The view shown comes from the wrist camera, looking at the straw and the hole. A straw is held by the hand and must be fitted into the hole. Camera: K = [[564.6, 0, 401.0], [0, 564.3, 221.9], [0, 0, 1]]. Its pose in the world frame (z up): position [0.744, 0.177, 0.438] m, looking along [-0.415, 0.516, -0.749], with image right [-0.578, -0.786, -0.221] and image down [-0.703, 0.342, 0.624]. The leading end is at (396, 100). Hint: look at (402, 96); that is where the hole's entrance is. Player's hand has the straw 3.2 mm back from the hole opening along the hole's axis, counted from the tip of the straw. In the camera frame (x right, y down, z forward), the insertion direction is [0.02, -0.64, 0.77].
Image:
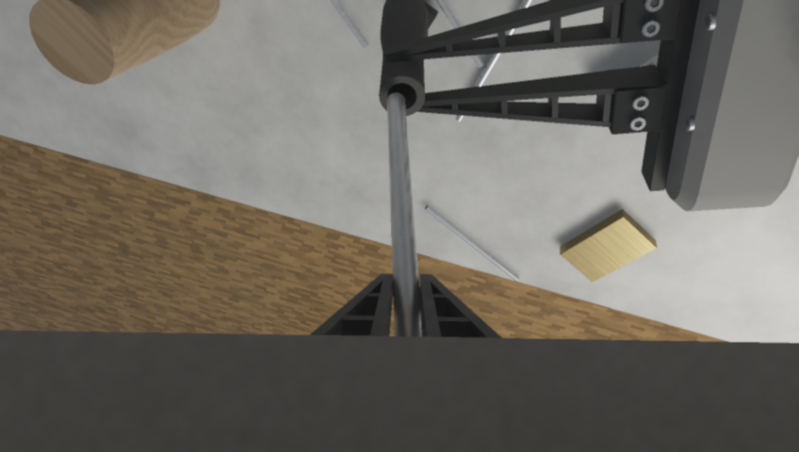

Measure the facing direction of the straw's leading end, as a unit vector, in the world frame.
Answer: [0.19, 0.18, -0.97]
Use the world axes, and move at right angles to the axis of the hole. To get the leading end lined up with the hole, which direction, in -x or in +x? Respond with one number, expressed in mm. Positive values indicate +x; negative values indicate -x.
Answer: -1.2
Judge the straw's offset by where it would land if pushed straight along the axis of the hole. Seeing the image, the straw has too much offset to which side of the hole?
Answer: The left
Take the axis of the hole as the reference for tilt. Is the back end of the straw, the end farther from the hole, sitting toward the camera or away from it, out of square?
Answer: Away from it
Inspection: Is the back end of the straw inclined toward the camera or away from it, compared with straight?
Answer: The back end is inclined 3° away from the camera.
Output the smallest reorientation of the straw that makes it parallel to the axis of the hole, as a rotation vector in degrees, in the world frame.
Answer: [-1, 4, 1]
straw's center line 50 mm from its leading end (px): (401, 195)
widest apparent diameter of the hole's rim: 30 px
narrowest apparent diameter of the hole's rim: 27 px
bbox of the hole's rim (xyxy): [387, 82, 416, 109]
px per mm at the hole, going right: 2.9
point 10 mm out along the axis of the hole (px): (401, 110)
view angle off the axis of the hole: 27°
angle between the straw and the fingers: 34°
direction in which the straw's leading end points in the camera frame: [-0.04, -0.68, 0.73]
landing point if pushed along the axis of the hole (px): (396, 96)
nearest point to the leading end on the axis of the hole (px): (401, 101)
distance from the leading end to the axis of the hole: 2.0 mm
